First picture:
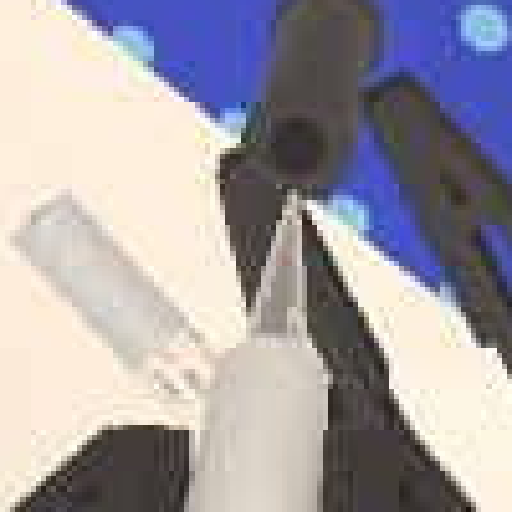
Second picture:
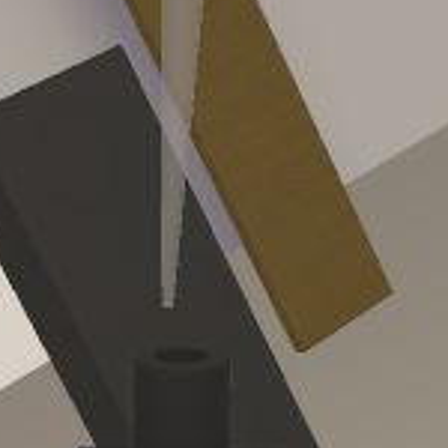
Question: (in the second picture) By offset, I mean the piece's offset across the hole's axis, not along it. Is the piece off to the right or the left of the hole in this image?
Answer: The left
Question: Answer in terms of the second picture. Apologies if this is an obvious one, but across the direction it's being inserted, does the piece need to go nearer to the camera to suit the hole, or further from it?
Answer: further
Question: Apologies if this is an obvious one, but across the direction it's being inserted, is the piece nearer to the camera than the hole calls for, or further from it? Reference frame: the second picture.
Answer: nearer
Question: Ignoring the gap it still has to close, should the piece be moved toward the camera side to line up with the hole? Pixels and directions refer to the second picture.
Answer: No
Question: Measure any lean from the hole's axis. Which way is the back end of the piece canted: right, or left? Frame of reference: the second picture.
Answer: It's canted right.
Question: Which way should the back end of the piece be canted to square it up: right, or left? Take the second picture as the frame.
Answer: It should be canted left.
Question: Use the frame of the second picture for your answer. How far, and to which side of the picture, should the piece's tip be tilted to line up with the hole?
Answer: 2° to the right
